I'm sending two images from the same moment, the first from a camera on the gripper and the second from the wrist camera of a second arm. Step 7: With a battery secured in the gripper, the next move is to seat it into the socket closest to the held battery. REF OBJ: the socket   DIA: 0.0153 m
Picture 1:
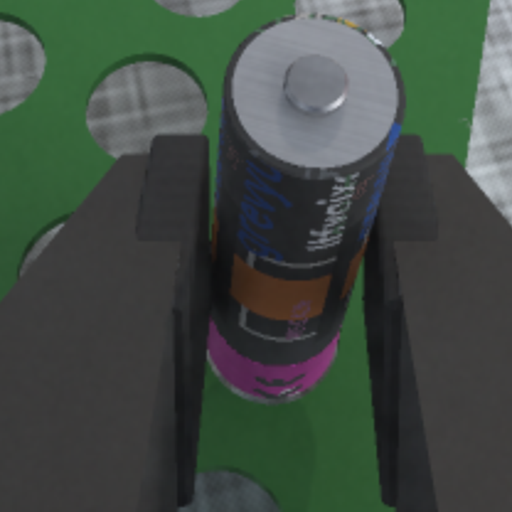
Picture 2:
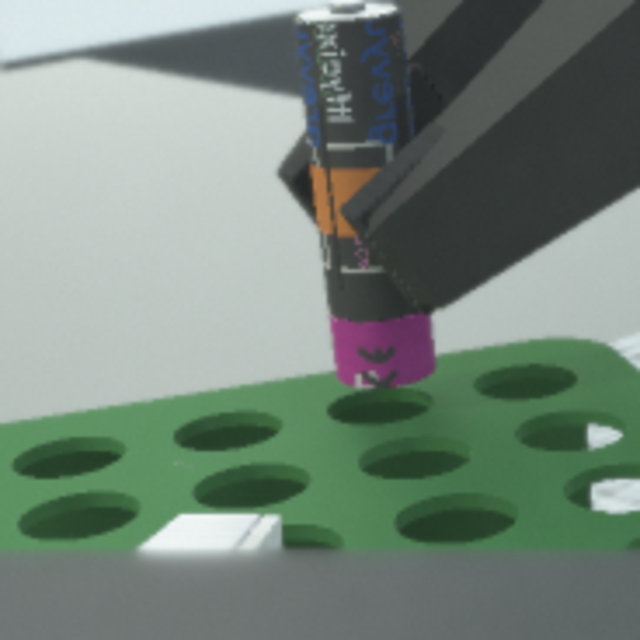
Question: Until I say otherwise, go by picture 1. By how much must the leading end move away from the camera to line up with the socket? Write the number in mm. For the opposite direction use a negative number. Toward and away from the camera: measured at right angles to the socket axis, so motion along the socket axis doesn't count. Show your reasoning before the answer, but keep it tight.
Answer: Picture 1: leading end at (271, 327), socket at (271, 329)
Picture 2: leading end at (386, 373), socket at (380, 405)
Let g be the gap along the axis, d the offset away from picture 1's camera, and s the offset to the right in picture 1
s ≈ 0.0 mm
In picture 1 it looks 0.2 mm out along the axis: 0.34 g + 0.94 d = 0.2
In picture 2 it looks 4.4 mm out along the axis: 0.94 g - 0.08 d + 0.33 s = 4.4
Solving: g = 4.6 mm, d = -1.4 mm
Final answer: 1.4
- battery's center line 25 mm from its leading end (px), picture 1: (289, 227)
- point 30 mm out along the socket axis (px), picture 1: (292, 211)
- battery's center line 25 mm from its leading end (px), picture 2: (367, 200)
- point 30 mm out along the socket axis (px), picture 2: (357, 198)
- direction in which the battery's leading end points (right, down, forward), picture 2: [0.06, 0.91, 0.40]
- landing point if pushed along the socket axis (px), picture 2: (390, 403)
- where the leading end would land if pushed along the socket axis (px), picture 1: (268, 343)

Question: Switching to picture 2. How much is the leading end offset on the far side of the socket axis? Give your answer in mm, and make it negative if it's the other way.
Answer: 0.3
